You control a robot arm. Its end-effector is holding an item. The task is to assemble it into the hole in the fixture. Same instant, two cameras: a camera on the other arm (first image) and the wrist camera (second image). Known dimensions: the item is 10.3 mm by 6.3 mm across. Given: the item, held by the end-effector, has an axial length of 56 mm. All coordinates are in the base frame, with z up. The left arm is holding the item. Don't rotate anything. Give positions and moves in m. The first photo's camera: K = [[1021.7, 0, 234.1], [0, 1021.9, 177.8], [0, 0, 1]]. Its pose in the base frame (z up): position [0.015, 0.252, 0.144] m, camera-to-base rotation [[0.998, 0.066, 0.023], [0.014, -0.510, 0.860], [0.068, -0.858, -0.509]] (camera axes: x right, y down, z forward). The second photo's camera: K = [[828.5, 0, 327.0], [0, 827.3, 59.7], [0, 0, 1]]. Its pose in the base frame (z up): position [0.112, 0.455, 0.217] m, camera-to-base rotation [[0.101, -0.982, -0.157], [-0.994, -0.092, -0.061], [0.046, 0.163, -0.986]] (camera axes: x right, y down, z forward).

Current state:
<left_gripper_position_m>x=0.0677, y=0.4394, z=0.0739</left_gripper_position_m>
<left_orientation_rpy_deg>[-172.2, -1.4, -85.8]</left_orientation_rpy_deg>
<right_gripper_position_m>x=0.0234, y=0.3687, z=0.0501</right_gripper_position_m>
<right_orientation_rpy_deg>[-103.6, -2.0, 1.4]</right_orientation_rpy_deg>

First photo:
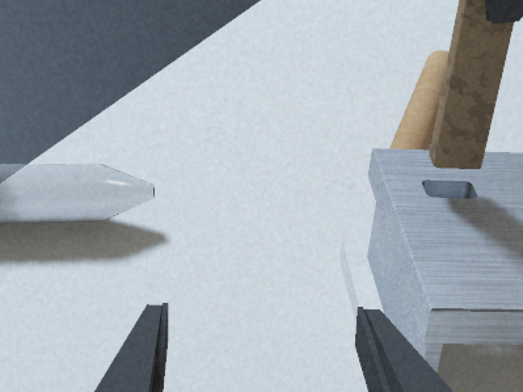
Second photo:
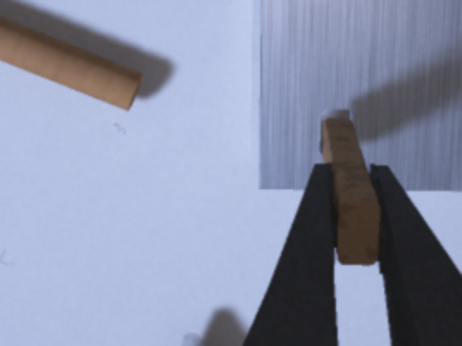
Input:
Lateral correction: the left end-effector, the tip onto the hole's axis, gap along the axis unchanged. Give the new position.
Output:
x=0.0677, y=0.4393, z=0.0739
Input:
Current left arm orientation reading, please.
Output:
[-172.2, -1.4, -85.8]
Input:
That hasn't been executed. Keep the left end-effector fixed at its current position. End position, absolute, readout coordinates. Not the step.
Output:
x=0.0677, y=0.4394, z=0.0739
